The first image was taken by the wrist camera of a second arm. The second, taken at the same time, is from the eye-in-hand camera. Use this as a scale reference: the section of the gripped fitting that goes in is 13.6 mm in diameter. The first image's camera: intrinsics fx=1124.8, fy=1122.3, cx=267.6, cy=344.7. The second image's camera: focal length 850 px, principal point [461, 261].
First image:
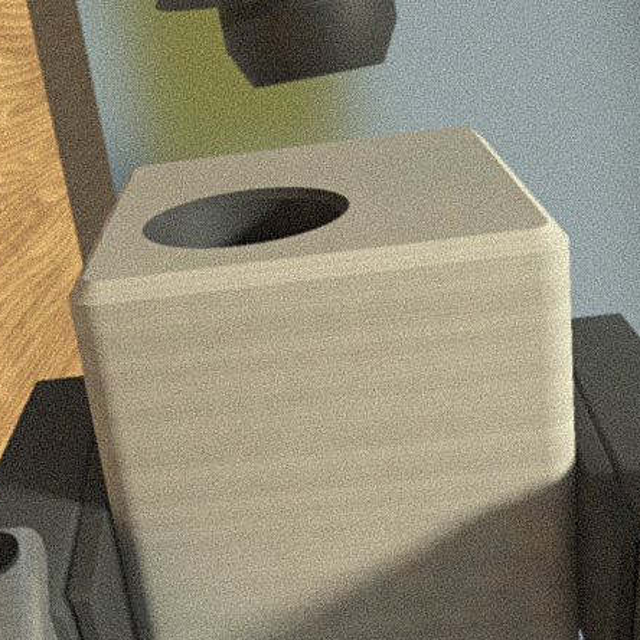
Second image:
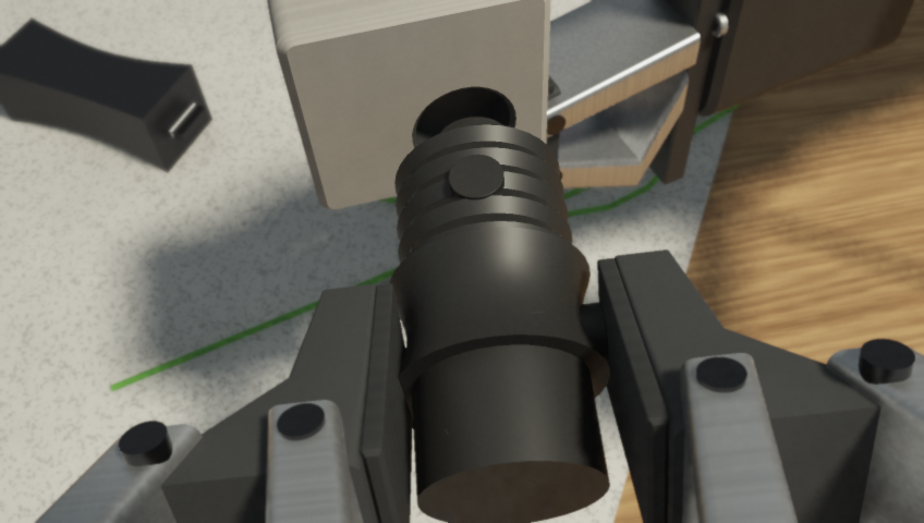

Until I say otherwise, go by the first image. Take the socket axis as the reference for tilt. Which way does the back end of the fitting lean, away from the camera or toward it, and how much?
Away from the camera, 10 degrees.

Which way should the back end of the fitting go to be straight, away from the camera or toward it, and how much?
Toward the camera, 10 degrees.
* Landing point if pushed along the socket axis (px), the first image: [332, 201]
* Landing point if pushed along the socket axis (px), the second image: [455, 96]
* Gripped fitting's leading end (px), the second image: [473, 142]

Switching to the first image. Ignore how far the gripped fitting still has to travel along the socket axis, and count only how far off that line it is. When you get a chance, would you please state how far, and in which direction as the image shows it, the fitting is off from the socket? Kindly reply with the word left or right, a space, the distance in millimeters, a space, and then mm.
right 7.2 mm

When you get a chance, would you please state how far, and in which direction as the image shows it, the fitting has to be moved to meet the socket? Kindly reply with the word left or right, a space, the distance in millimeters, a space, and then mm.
left 7.2 mm
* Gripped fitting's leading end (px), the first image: [318, 75]
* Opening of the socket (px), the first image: [245, 215]
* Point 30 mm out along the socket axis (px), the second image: [518, 274]

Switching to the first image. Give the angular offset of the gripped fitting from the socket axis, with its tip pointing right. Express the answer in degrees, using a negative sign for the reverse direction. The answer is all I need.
4

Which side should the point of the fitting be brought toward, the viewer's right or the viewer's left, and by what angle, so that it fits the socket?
The viewer's left, 4°

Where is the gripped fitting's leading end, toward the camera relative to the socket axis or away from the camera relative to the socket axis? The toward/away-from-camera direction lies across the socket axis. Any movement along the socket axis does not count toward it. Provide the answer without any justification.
Away

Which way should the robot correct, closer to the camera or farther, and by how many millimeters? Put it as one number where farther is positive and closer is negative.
-0.9 mm
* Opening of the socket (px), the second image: [464, 129]

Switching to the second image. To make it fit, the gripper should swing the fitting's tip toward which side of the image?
Left

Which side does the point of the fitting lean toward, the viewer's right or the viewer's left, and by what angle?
The viewer's right, 10°

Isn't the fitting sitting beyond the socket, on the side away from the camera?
No
